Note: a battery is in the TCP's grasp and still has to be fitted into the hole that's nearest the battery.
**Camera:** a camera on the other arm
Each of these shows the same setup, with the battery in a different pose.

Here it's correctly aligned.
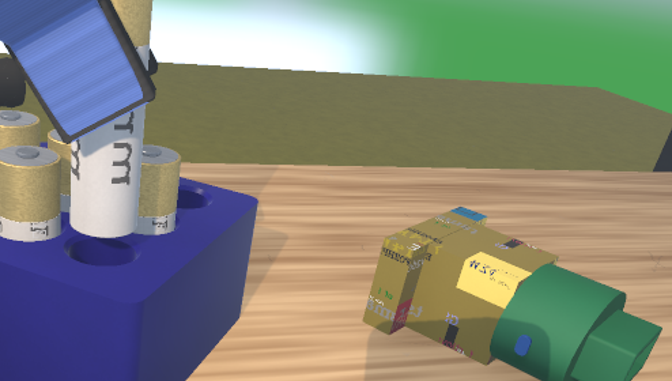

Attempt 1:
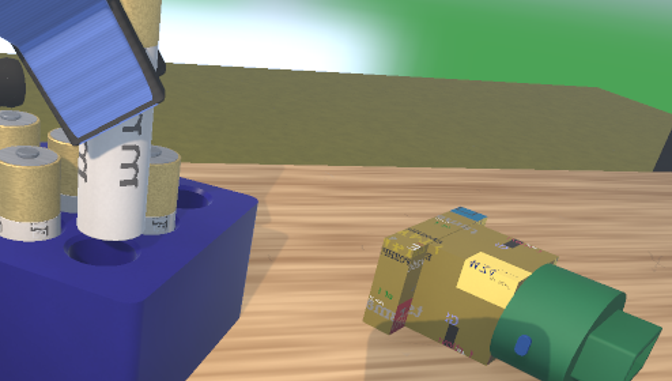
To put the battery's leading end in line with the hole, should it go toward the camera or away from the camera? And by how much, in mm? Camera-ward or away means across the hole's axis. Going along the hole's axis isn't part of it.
away, 2.5 mm

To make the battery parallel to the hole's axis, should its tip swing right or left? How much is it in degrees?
0°

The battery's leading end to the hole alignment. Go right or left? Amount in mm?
left, 2.0 mm

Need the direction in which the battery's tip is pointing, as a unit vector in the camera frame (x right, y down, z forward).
[-0.10, 0.86, 0.50]
